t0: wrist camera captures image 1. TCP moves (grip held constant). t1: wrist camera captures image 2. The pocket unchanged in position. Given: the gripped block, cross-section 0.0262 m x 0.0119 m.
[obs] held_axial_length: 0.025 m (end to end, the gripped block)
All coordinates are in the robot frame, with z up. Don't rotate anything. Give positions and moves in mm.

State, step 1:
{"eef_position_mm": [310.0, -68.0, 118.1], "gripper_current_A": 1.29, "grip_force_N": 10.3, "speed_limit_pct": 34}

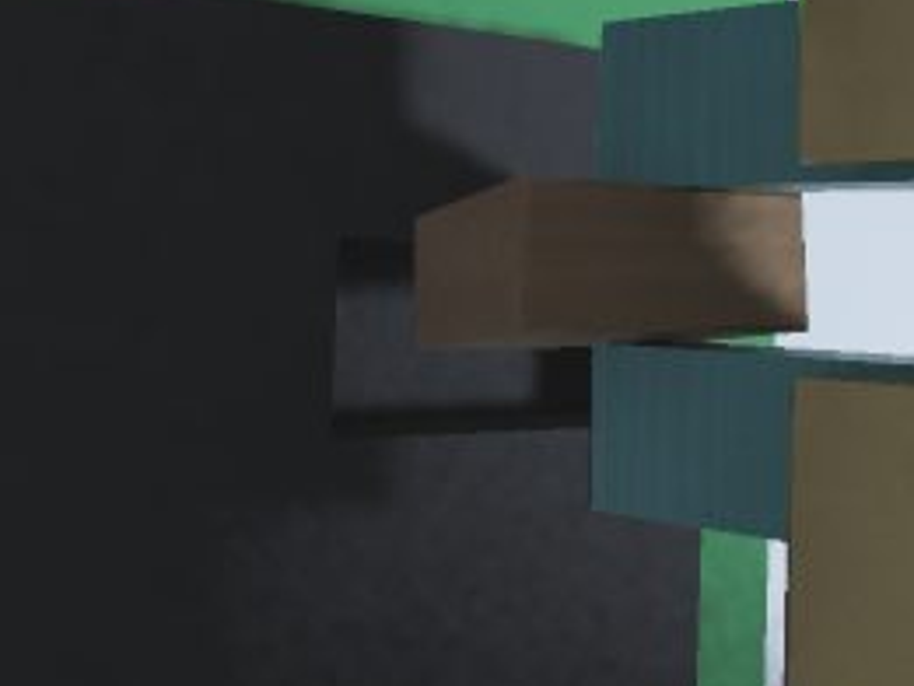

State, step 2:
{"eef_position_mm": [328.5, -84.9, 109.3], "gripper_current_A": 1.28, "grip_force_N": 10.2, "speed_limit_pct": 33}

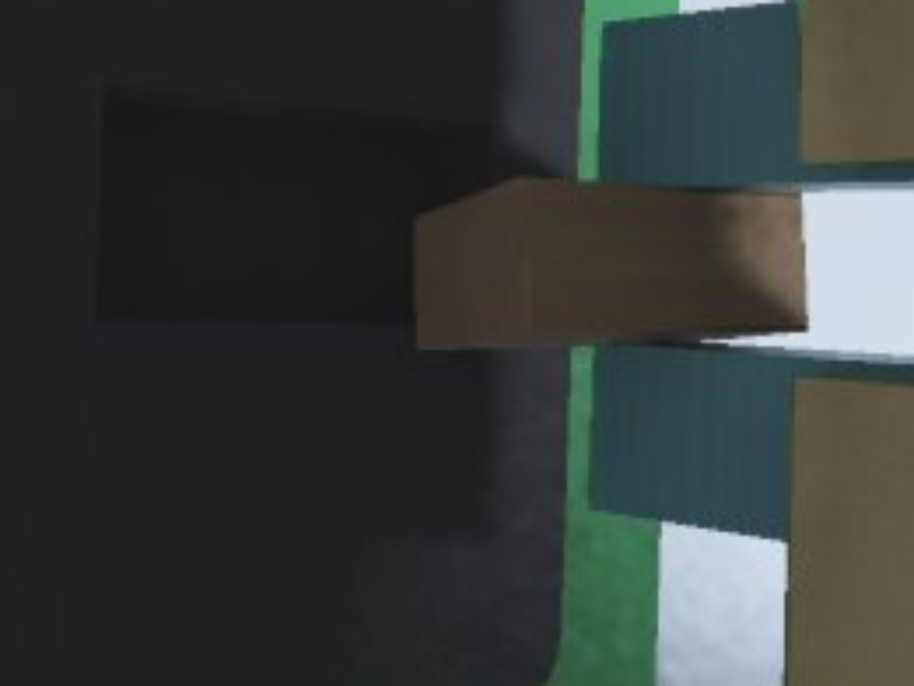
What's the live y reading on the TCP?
-84.9

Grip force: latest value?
10.2 N
